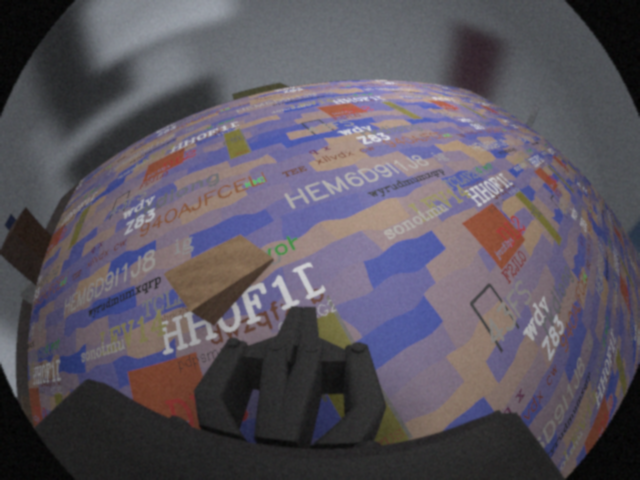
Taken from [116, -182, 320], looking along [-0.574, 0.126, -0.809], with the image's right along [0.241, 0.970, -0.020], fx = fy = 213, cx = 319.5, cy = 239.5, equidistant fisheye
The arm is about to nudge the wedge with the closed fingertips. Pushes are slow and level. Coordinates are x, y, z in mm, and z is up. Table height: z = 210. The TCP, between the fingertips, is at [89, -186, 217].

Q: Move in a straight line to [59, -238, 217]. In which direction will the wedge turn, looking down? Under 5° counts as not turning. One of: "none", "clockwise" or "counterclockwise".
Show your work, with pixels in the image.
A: The push goes from [304, 321] to [206, 287].
In the image, it goes mostly left.
The center of mass is at [214, 279].
The push's line passes below the center of mass.
Pushing left, below the center of mass, turns it clockwise.
Answer: clockwise

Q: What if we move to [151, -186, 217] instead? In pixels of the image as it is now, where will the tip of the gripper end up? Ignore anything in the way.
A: [336, 442]
